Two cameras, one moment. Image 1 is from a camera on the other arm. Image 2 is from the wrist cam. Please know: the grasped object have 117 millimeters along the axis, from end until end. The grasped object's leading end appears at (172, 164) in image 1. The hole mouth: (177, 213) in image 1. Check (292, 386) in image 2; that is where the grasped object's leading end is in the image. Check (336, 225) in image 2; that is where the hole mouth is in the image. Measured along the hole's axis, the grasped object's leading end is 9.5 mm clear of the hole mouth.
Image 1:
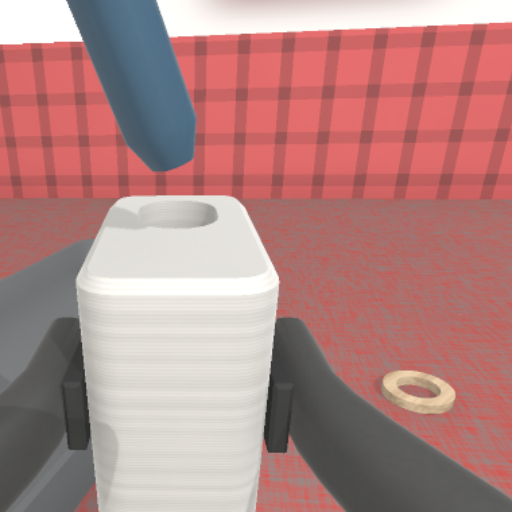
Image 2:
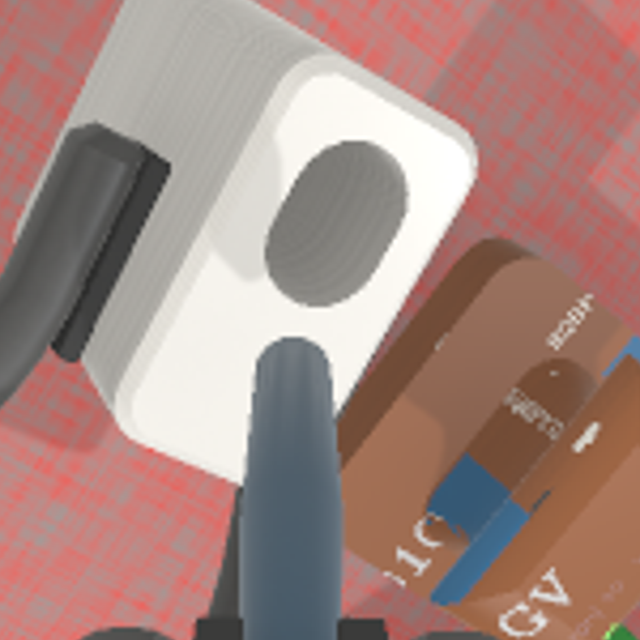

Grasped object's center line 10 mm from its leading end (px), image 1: (139, 77)
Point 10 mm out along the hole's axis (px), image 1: (177, 143)
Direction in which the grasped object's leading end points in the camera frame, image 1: [0.38, 0.82, 0.43]
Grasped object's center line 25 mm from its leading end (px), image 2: (291, 465)
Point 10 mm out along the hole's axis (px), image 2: (375, 259)
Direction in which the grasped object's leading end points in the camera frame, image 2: [0.06, -0.39, 0.92]
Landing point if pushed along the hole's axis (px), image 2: (261, 349)
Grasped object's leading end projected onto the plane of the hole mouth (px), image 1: (172, 241)
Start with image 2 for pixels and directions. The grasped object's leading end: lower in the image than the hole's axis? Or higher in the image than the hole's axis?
Lower
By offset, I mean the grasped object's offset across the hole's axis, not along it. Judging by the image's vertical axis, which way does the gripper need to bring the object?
Up
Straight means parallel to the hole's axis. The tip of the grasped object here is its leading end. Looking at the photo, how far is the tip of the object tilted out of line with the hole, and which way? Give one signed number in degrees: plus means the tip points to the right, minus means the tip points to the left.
19.1°
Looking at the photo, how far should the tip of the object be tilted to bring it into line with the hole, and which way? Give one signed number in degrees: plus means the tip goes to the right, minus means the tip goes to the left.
-19.1°
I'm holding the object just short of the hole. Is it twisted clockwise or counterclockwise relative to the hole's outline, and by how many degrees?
Counterclockwise, 28.8 degrees.
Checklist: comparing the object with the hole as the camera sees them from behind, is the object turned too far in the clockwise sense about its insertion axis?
No
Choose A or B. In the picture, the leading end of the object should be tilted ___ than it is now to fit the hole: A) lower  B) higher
B
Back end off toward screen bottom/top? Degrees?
Toward screen top, 9.0°
